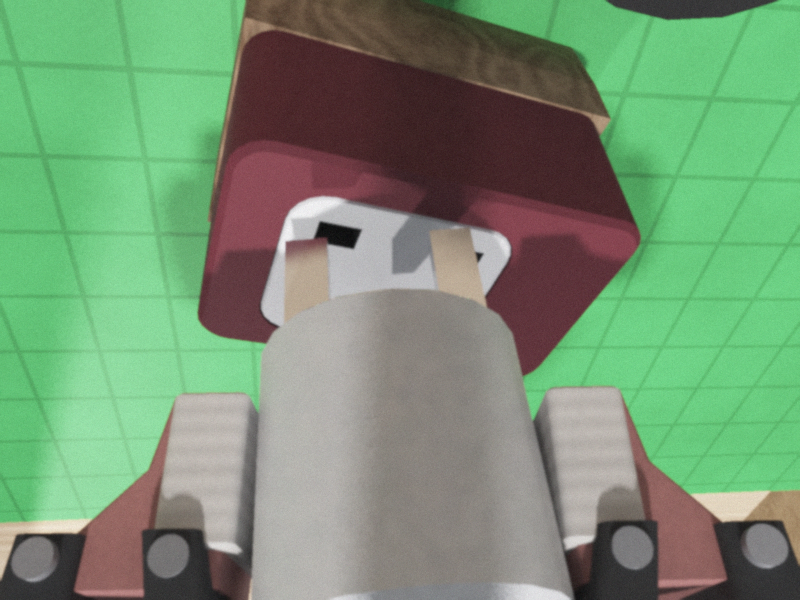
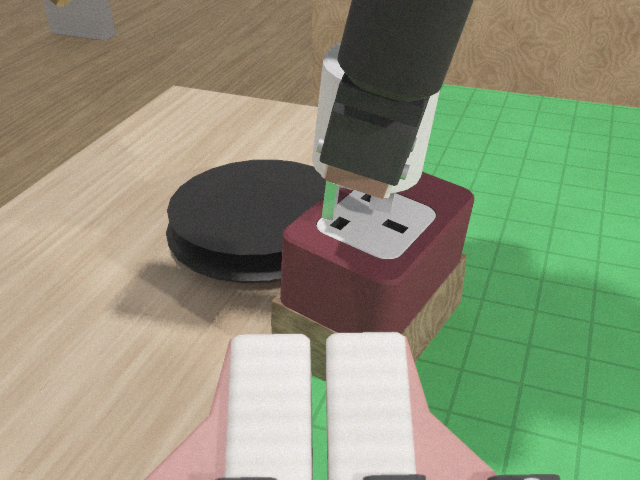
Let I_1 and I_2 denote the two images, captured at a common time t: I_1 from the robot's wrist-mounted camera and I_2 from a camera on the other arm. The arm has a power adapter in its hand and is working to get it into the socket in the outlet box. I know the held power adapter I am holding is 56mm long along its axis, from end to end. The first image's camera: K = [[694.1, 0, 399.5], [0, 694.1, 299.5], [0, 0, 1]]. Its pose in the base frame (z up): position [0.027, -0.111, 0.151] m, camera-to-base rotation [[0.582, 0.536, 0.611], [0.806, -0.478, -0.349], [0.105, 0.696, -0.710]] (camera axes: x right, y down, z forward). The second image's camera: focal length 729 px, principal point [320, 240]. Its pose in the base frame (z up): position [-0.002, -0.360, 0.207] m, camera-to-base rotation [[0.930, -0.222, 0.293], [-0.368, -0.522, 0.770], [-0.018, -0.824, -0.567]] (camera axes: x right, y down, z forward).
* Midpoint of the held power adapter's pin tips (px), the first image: [380, 279]
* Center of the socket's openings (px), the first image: [382, 283]
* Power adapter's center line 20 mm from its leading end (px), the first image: [390, 382]
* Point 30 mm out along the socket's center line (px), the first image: [394, 432]
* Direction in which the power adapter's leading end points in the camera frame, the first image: [-0.09, -0.78, 0.62]
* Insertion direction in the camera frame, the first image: [-0.07, -0.76, 0.64]
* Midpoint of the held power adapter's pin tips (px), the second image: [360, 204]
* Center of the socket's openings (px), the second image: [377, 218]
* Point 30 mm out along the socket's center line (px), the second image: [387, 148]
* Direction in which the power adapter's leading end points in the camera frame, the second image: [-0.10, 0.79, 0.60]
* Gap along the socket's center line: 5.2 mm
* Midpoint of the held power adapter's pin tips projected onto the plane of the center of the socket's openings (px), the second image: [359, 216]
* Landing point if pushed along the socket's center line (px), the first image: [378, 257]

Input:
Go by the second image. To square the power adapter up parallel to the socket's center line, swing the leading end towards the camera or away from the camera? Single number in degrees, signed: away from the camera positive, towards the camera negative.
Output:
1

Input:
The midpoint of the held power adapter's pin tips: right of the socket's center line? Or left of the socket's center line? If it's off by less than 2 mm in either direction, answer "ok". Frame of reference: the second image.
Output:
Left

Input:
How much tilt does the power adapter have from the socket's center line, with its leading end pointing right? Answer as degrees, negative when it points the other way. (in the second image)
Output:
-2

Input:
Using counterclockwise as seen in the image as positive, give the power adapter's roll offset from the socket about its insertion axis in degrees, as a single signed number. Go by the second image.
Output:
20
